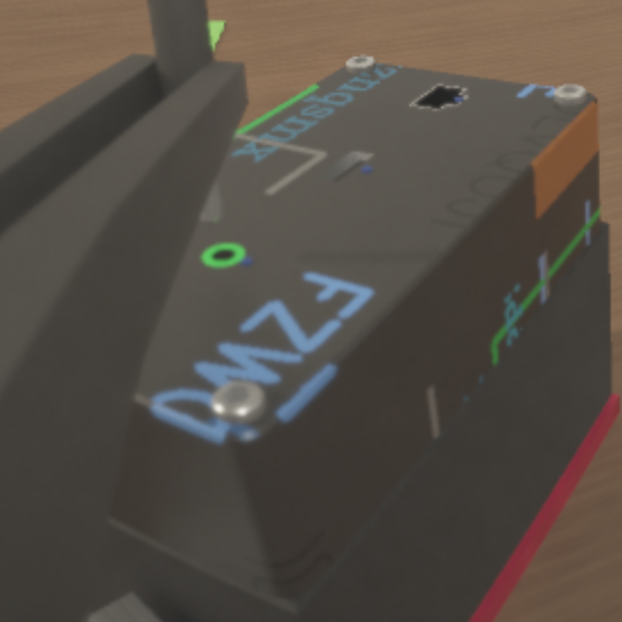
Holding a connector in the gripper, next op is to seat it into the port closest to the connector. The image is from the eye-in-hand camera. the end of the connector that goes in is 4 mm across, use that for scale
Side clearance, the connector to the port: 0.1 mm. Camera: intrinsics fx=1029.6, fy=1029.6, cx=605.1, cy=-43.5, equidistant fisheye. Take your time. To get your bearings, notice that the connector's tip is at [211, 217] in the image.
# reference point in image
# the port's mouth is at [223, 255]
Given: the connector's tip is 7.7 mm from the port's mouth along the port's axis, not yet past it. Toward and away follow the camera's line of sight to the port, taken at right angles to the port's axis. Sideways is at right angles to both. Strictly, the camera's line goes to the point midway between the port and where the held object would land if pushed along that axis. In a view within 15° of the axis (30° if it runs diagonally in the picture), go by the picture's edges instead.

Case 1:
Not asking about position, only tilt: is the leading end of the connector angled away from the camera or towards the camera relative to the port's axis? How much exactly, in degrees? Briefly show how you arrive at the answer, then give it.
If it were straight, the connector would be seen about 63° from end-on
It's seen about 55° from end-on
Its rear end leans 63 - 55 = 8° towards the camera, so its leading end points away from the camera
Final answer: away, 8°
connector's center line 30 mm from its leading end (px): [183, 47]
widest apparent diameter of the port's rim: 26 px
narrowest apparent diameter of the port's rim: 13 px
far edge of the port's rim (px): [222, 249]
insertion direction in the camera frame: [0.02, 0.97, 0.26]
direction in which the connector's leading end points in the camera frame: [-0.04, 0.93, 0.37]
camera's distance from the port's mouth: 17.2 cm
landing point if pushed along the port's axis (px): [219, 259]
